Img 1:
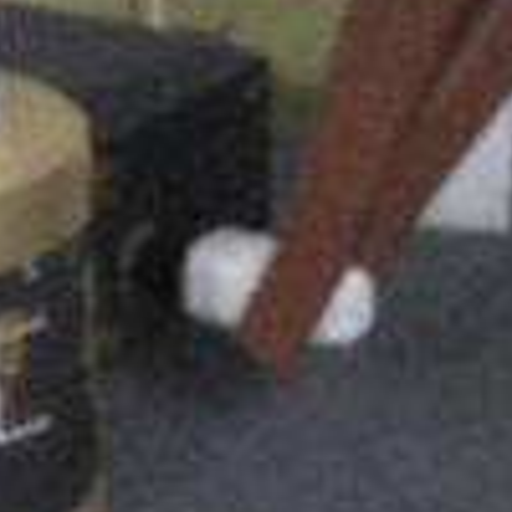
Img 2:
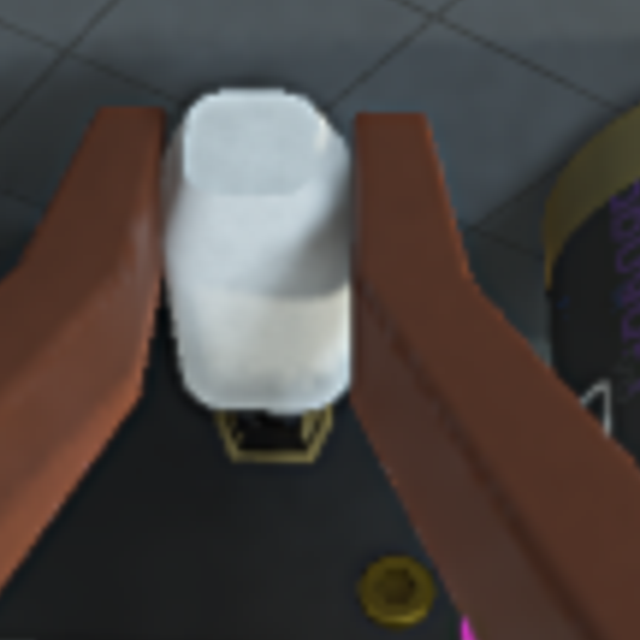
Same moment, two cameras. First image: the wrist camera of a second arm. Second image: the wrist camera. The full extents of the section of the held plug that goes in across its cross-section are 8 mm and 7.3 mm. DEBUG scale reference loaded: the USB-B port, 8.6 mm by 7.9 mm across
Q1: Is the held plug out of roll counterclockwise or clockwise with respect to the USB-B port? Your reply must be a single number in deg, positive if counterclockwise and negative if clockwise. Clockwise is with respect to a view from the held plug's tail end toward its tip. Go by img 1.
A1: 0
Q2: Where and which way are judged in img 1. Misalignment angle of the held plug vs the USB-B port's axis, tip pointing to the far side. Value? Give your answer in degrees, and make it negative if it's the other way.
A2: 0
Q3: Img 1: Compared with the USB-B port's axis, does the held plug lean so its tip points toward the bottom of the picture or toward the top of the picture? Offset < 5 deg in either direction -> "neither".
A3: neither
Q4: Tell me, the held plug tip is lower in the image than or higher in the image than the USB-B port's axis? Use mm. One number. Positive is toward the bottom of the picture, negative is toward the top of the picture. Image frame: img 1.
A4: -0.2
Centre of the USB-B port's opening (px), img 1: [140, 256]
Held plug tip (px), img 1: [145, 256]
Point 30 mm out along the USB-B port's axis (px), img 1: [296, 297]
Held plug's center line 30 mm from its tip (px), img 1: [302, 296]
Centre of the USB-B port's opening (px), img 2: [274, 413]
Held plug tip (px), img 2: [273, 410]
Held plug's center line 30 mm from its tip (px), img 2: [257, 222]
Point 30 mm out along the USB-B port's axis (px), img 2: [261, 227]
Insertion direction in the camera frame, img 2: [-0.02, 0.65, 0.76]
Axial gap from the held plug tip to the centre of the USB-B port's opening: 1.1 mm
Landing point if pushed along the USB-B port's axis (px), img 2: [274, 415]
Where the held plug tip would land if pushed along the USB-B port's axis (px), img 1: [140, 255]
